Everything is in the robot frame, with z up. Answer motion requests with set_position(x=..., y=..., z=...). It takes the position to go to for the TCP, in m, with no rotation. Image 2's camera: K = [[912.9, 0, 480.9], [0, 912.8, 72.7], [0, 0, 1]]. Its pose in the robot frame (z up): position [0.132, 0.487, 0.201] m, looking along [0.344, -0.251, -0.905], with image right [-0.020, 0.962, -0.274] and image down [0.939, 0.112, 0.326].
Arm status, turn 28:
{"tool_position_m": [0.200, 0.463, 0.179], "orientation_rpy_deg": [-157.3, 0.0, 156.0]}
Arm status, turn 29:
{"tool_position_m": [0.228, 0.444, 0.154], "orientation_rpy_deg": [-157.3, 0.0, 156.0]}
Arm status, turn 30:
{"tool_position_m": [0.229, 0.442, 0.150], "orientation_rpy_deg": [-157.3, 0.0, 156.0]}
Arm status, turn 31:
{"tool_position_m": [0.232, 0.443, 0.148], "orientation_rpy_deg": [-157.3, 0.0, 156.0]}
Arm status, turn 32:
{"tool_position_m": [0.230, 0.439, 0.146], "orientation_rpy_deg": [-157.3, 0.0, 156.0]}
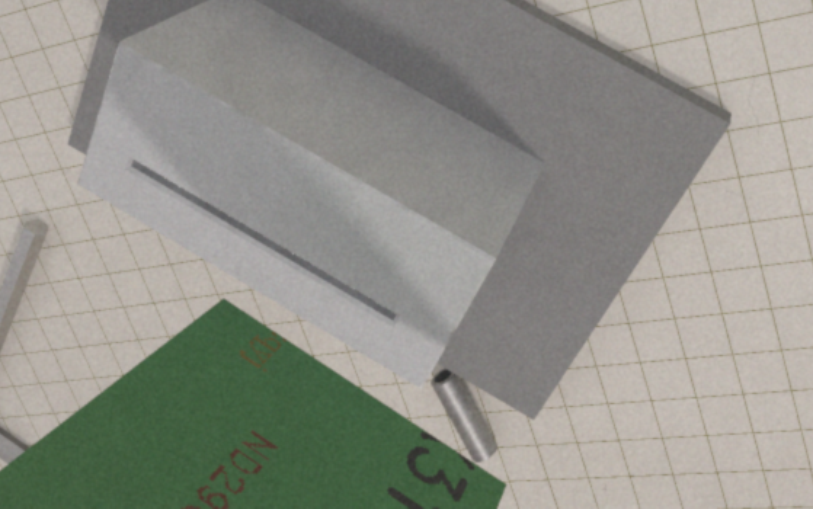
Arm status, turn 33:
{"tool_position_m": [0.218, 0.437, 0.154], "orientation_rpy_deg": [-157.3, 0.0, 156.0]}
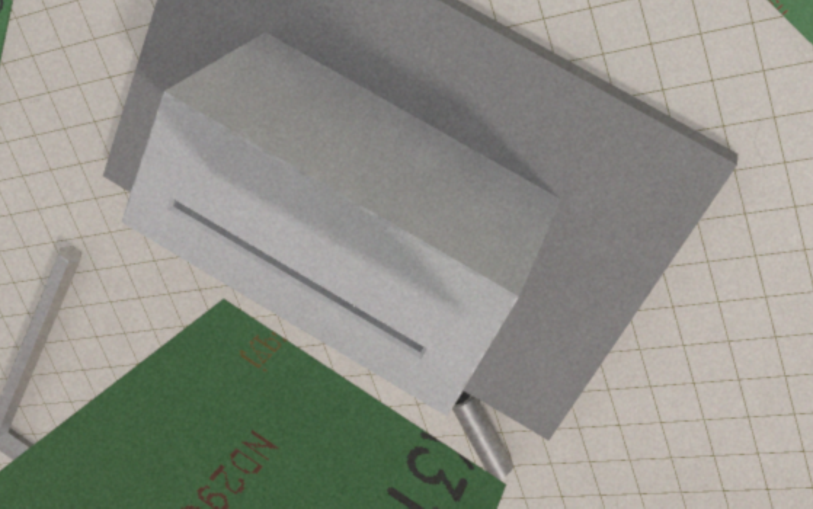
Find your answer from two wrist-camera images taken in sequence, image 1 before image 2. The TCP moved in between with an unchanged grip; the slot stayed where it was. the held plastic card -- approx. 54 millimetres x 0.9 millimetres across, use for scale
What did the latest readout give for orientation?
[-157.3, 0.0, 156.0]

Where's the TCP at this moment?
[0.218, 0.437, 0.154]

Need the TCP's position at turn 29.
[0.228, 0.444, 0.154]

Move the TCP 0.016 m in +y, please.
set_position(x=0.218, y=0.453, z=0.154)
